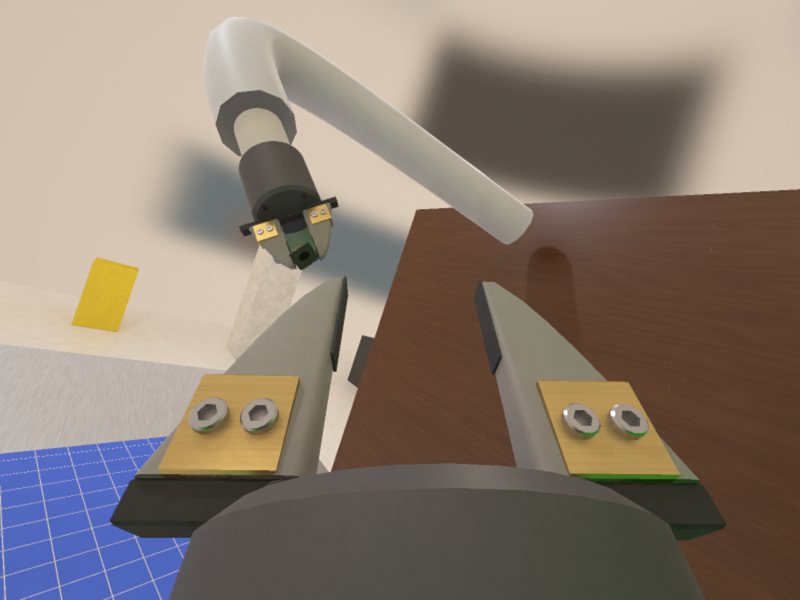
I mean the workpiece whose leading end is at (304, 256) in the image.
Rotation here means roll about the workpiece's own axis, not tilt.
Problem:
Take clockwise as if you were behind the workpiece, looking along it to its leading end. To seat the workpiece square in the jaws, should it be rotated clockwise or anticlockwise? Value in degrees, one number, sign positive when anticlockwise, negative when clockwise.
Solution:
16

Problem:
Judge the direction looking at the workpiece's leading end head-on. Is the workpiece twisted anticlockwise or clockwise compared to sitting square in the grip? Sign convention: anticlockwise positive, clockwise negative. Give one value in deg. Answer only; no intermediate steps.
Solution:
16

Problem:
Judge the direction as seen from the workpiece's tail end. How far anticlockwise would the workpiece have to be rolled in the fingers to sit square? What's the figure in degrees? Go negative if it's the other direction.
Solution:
16

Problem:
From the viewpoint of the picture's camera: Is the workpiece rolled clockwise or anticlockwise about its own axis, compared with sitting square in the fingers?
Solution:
anticlockwise
